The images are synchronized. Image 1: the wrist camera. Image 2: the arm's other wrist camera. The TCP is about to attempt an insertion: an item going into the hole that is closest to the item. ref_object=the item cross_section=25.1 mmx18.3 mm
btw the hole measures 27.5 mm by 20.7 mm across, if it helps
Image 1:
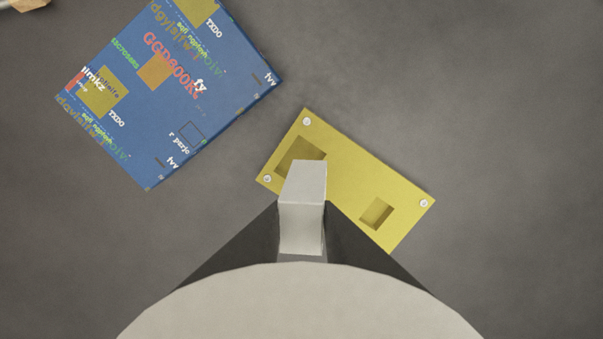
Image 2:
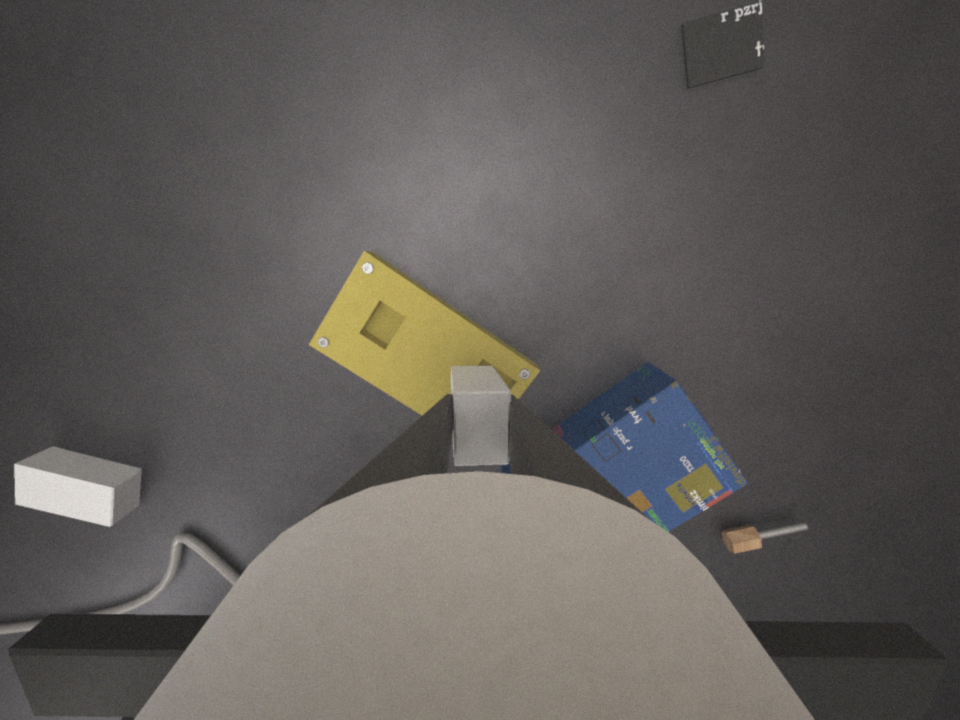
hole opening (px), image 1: [299, 162]
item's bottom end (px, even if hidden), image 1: [309, 180]
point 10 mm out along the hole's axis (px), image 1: [299, 166]
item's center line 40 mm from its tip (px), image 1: [302, 217]
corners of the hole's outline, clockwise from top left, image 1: [298, 134], [327, 154], [301, 189], [273, 171]
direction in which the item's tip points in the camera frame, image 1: [0.10, -0.38, 0.92]
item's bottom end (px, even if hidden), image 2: [471, 393]
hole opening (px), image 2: [484, 391]
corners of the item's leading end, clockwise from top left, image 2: [452, 367], [490, 366], [489, 418], [452, 418]
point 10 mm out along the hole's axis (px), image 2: [484, 399]
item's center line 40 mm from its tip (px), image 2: [479, 420]
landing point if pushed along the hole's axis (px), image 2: [472, 380]
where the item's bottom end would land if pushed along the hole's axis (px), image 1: [309, 172]
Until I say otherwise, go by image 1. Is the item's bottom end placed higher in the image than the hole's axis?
no
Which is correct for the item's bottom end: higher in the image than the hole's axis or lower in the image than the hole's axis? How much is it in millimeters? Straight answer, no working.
lower, 6 mm
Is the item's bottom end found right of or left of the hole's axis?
right
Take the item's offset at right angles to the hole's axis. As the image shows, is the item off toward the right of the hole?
Yes
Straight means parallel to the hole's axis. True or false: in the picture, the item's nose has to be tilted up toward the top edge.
False
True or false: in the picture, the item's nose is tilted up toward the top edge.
True
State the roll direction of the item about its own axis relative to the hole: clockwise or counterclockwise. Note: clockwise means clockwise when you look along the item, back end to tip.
counterclockwise
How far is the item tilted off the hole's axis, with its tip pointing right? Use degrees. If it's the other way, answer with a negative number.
+5
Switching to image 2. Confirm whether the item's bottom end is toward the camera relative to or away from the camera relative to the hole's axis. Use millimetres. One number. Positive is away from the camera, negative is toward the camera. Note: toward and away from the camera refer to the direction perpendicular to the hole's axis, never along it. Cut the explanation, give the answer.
-6
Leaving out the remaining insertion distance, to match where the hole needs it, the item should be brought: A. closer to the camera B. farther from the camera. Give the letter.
B
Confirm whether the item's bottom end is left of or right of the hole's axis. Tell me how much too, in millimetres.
left, 6 mm
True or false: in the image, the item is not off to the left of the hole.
False
